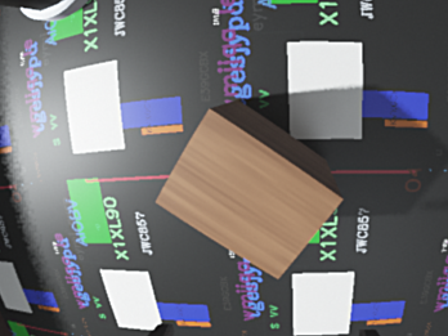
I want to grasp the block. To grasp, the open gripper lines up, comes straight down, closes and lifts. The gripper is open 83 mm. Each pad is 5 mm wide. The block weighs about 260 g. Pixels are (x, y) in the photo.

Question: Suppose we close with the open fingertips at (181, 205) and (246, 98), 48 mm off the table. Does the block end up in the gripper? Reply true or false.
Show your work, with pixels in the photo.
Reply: Way in: clear.
The fingers overlap it by 42 mm from their tips.
Width at the pads: 58 mm
Once gripped, the pads press on it head-on.
Weight: about 260 g
Center of mass: (254, 176), 31 mm horizontally from the middle of where it's gripped
The pads can hold that.
Answer: true
